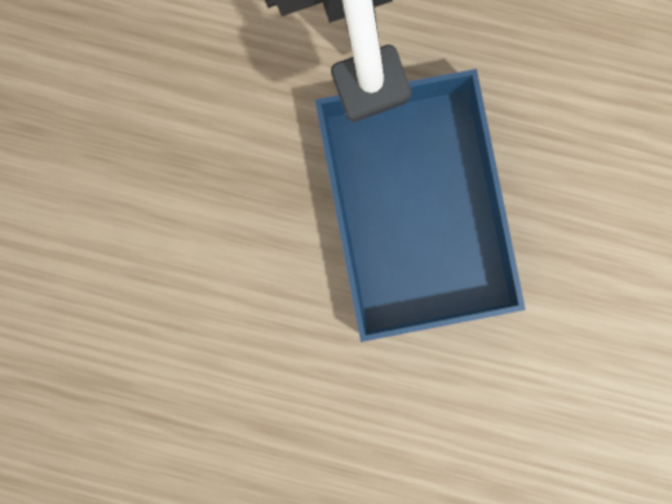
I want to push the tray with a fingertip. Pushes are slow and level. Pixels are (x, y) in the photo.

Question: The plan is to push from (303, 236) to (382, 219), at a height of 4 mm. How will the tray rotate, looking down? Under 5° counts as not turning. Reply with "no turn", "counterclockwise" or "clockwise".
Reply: no turn
